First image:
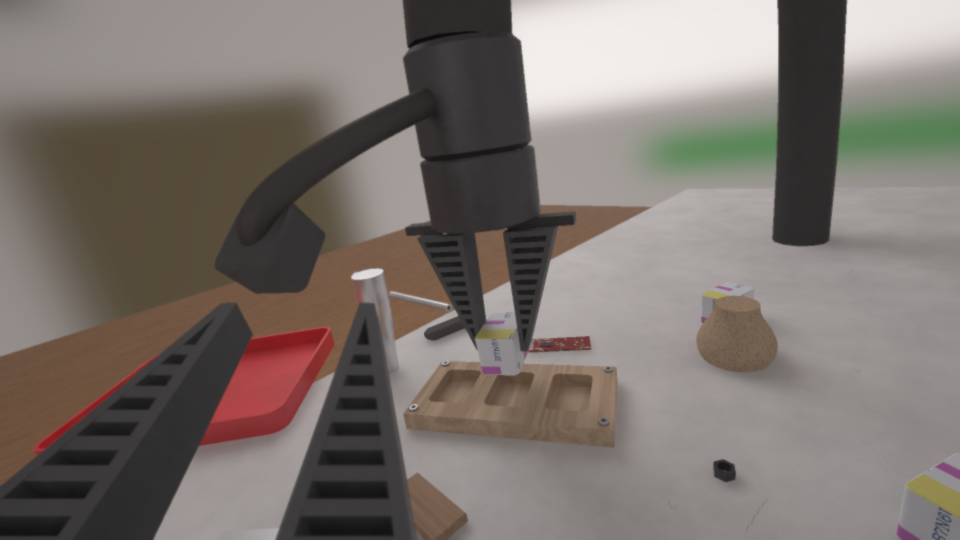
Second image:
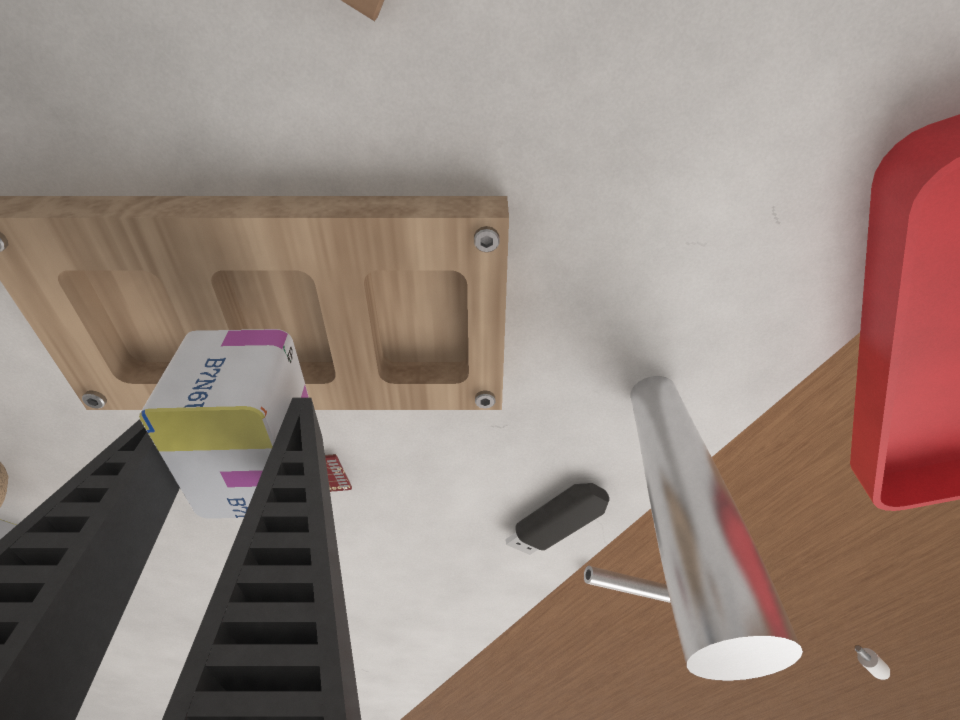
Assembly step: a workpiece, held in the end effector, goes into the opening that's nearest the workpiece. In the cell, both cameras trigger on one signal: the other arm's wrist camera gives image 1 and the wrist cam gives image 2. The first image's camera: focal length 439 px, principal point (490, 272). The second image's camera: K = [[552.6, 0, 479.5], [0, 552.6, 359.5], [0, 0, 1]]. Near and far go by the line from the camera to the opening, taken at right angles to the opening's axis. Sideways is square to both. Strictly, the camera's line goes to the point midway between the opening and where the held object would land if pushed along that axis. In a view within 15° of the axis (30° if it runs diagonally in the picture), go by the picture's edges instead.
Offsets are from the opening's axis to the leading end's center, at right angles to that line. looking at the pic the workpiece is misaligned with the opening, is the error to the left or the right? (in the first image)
to the right

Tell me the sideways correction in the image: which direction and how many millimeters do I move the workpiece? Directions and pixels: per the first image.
Left, 0.7 mm

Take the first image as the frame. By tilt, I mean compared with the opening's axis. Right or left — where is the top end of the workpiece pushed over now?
It is pushed over to the left.

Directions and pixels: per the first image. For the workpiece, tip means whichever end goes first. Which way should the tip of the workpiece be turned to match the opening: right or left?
Left

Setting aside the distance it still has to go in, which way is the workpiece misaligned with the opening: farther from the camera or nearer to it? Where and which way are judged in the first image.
Farther

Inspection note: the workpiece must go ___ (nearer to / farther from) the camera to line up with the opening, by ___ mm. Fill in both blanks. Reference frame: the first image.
Nearer to, 2.0 mm

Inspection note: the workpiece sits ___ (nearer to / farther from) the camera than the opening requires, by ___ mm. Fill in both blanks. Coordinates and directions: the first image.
Farther from, 2.0 mm
